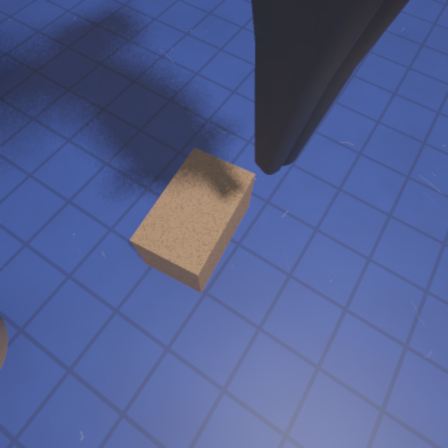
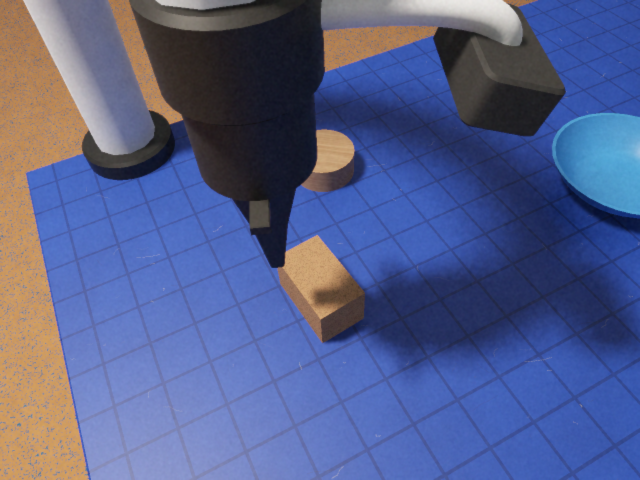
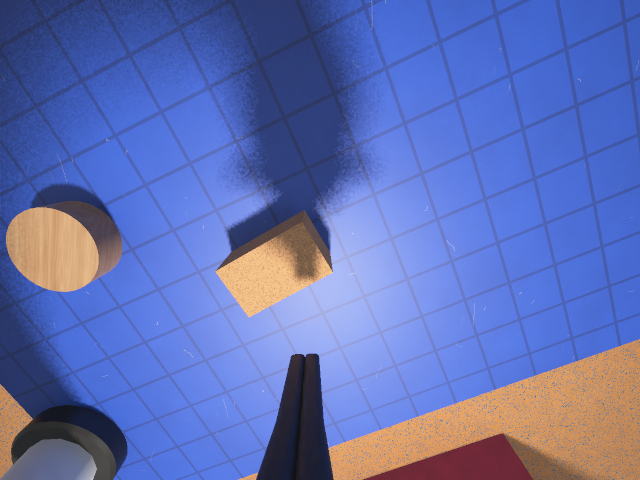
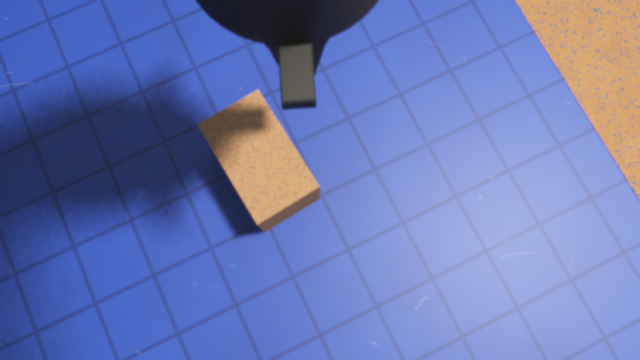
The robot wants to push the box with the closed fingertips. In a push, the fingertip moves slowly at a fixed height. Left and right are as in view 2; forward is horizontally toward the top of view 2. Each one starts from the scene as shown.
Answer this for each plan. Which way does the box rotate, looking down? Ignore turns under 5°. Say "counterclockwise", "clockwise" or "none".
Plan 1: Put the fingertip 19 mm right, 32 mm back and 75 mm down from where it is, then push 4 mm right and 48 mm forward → counterclockwise
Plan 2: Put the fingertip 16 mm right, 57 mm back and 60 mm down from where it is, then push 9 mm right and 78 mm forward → counterclockwise
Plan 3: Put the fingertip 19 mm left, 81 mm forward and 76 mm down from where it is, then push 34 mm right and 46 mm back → none
